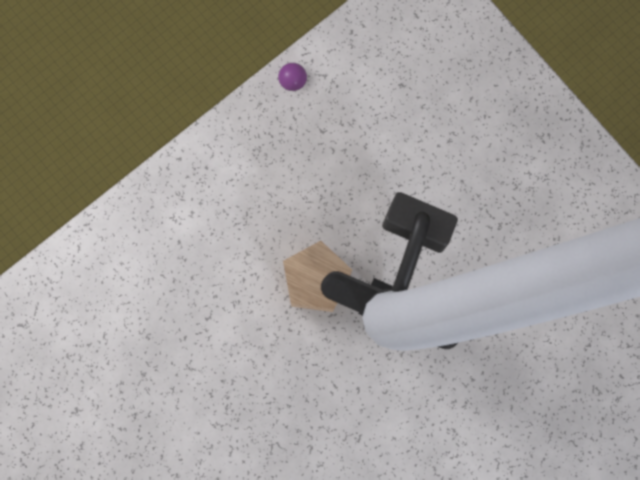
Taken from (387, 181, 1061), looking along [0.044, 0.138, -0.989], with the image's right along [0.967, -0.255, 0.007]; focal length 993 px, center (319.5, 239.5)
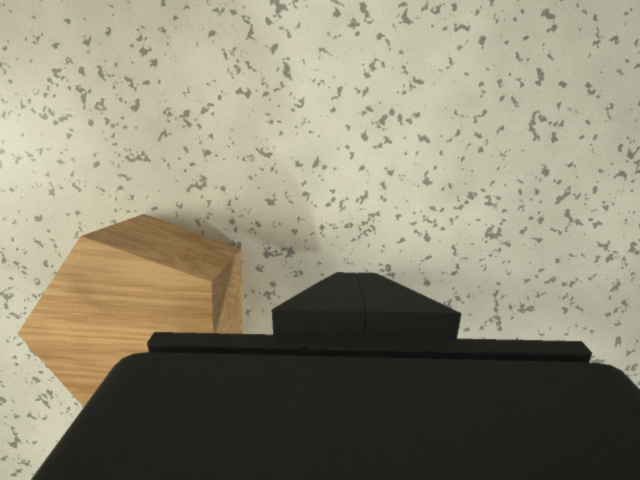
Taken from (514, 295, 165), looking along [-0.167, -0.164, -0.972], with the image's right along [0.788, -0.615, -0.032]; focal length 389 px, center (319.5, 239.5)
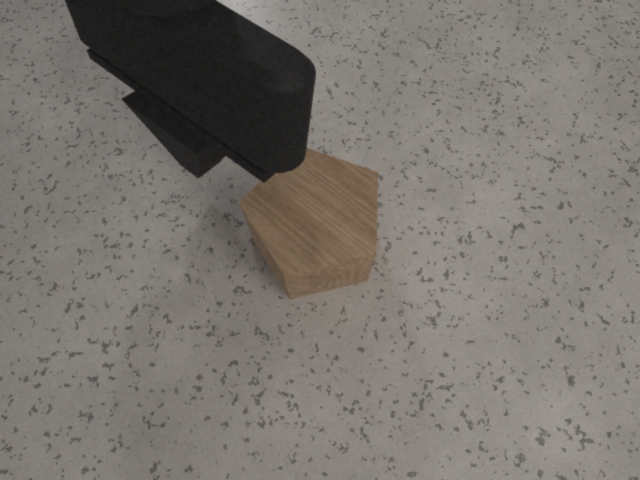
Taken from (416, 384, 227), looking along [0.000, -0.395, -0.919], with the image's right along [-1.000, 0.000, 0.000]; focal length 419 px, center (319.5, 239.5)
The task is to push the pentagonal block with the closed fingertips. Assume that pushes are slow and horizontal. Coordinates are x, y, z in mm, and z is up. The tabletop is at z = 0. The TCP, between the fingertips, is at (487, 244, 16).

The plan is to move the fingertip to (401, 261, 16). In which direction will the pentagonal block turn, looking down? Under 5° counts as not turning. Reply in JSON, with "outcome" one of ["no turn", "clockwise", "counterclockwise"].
{"outcome": "clockwise"}

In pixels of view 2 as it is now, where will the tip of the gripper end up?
(172, 374)
